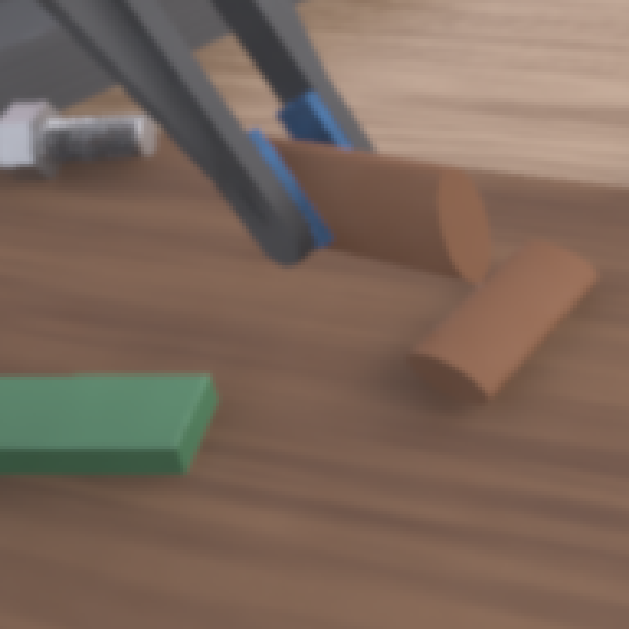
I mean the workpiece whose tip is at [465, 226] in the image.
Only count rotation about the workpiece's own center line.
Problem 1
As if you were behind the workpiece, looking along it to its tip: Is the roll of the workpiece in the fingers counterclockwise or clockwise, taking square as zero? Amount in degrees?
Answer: 5 degrees clockwise

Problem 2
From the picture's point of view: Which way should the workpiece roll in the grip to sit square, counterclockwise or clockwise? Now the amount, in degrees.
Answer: 5 degrees clockwise

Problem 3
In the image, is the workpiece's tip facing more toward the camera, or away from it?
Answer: toward
